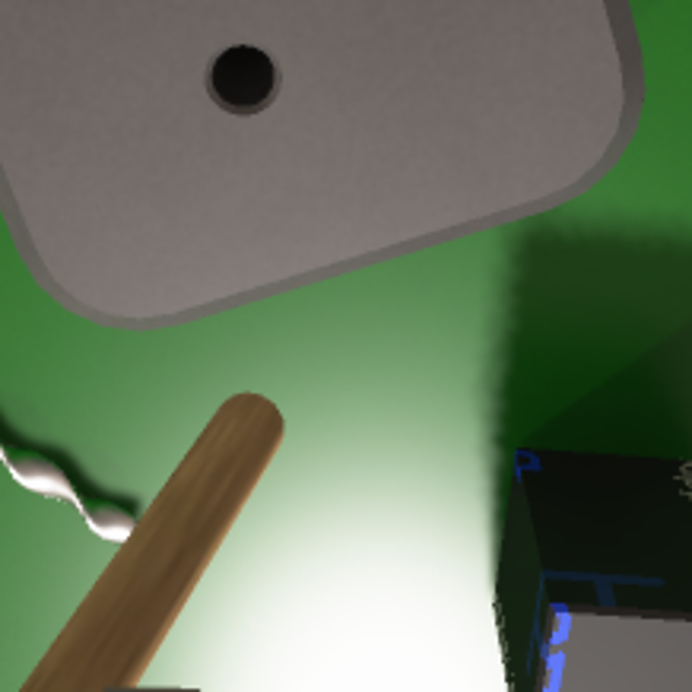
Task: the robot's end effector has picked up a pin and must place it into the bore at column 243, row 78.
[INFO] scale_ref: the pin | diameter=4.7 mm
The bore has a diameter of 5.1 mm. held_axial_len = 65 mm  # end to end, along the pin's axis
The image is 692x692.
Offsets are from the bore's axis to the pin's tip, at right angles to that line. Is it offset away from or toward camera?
Away
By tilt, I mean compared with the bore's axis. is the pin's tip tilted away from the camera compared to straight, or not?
yes
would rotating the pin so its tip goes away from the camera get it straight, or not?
no
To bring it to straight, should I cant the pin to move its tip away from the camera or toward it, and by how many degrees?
Tip toward the camera, 8°
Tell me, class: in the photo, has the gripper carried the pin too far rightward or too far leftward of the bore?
It has carried it too far rightward.
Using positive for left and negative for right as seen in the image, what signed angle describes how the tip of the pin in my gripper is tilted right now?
-11°
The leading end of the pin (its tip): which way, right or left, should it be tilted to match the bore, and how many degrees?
Left, 11°
